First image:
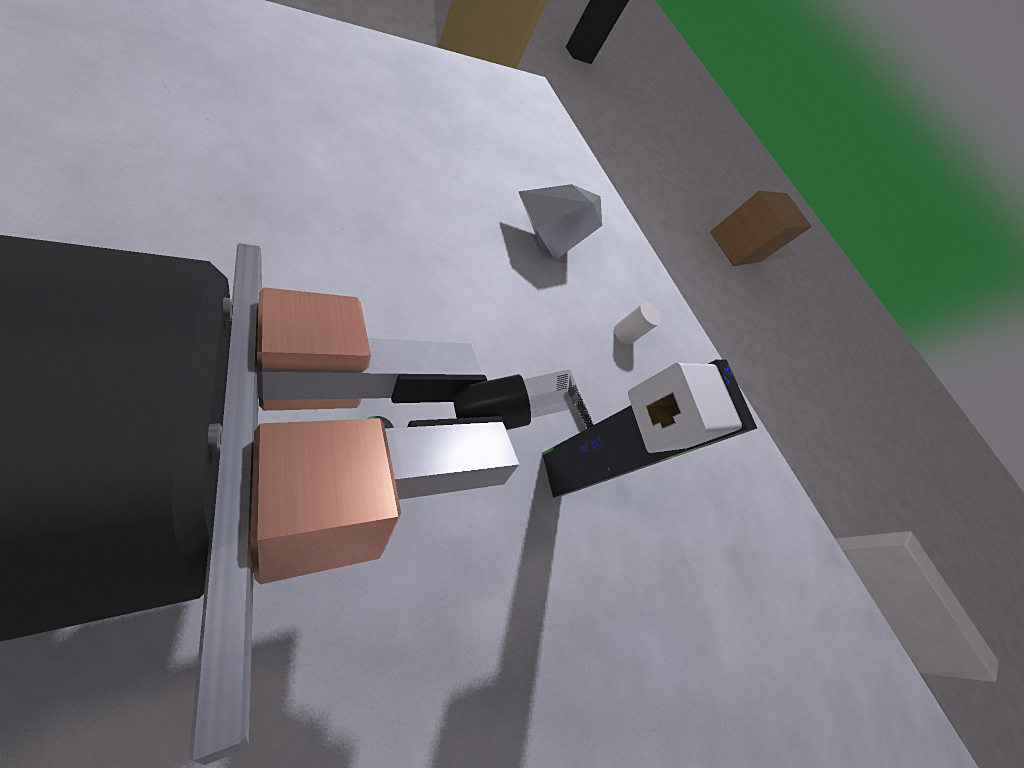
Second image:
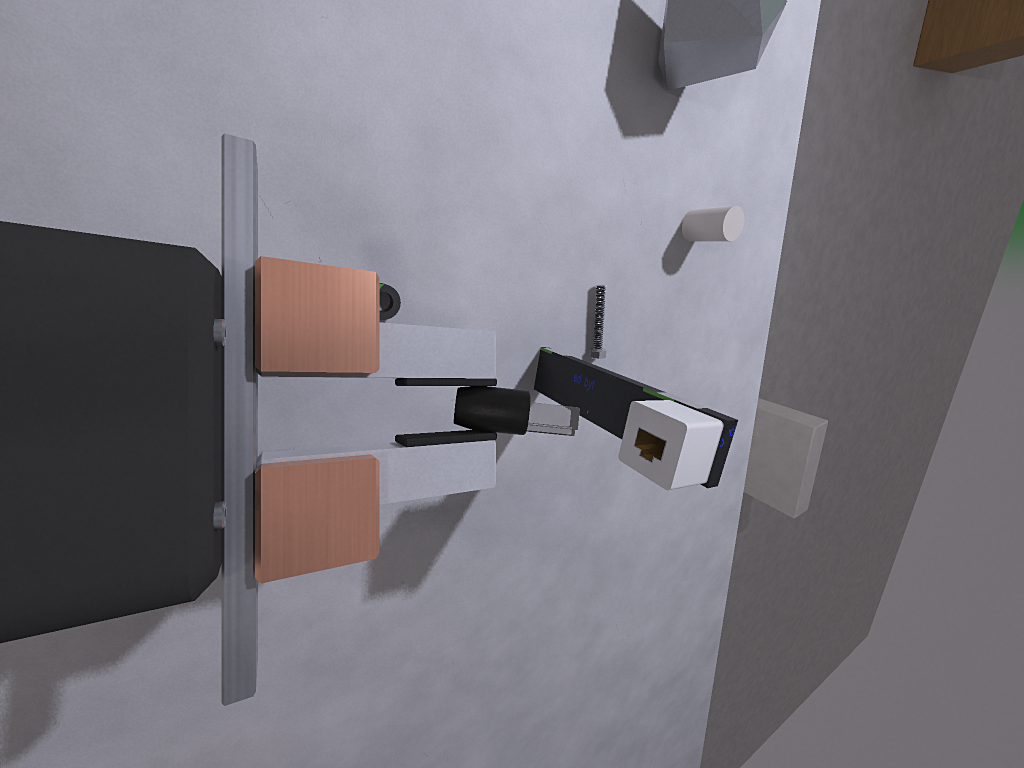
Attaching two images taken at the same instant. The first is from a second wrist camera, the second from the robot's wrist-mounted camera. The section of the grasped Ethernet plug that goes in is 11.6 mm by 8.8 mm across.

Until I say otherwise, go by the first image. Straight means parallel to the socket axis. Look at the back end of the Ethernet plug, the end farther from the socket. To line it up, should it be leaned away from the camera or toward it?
Toward it
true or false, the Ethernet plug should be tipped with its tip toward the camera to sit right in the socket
false
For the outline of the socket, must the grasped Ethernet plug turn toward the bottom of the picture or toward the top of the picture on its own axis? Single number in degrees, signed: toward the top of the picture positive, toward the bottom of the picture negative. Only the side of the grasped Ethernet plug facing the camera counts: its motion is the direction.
-17
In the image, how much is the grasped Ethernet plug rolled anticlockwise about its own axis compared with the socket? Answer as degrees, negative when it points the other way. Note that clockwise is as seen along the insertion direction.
+17
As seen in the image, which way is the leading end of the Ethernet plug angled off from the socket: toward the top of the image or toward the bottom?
top
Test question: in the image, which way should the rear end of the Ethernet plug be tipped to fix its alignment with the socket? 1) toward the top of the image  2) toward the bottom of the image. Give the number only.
1
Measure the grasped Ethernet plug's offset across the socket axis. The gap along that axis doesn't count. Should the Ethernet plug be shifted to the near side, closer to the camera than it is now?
Yes
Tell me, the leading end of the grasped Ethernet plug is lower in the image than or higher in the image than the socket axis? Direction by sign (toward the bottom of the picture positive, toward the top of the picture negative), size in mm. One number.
-8
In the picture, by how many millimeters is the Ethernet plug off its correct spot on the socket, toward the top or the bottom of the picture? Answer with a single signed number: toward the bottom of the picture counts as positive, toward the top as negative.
-8 mm
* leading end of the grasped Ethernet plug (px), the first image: (572, 389)
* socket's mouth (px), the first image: (662, 409)
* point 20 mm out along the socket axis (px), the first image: (619, 411)
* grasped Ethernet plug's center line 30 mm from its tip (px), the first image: (477, 410)
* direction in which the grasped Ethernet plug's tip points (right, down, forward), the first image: [0.97, -0.21, 0.11]
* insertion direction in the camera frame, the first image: [0.86, 0.00, 0.50]
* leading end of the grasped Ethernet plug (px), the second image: (574, 417)
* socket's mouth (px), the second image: (649, 443)
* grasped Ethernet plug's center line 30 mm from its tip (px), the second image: (477, 407)
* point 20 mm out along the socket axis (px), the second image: (606, 448)
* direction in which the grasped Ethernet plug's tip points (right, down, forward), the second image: [0.99, 0.11, 0.07]
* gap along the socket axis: 32 mm
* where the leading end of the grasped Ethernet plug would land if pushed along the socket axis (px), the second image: (647, 413)
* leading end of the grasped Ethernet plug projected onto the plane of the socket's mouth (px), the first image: (645, 388)
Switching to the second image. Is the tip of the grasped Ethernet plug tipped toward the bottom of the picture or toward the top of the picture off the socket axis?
down
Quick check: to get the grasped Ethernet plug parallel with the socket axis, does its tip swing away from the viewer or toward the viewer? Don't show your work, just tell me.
away
